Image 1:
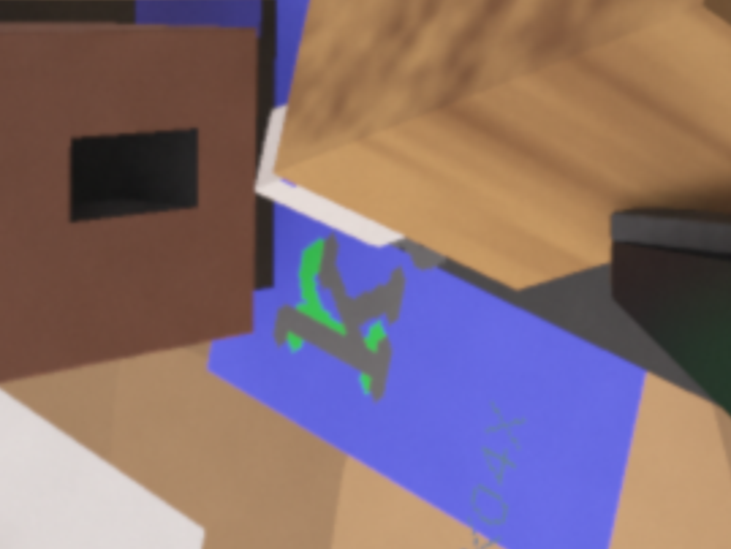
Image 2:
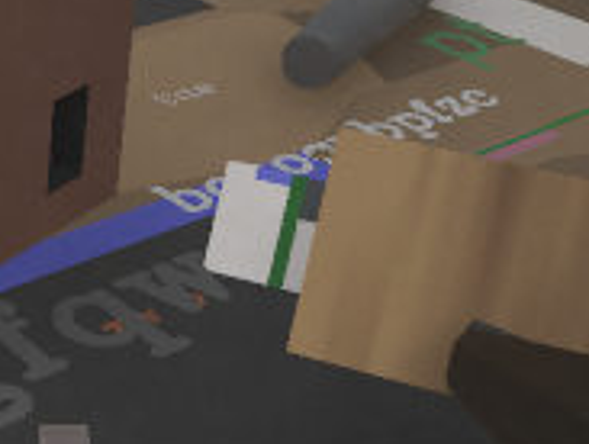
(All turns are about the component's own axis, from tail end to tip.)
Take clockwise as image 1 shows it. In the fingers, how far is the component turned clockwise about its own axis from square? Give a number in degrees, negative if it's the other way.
27.8
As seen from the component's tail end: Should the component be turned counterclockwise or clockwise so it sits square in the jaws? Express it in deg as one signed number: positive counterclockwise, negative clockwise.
27.8
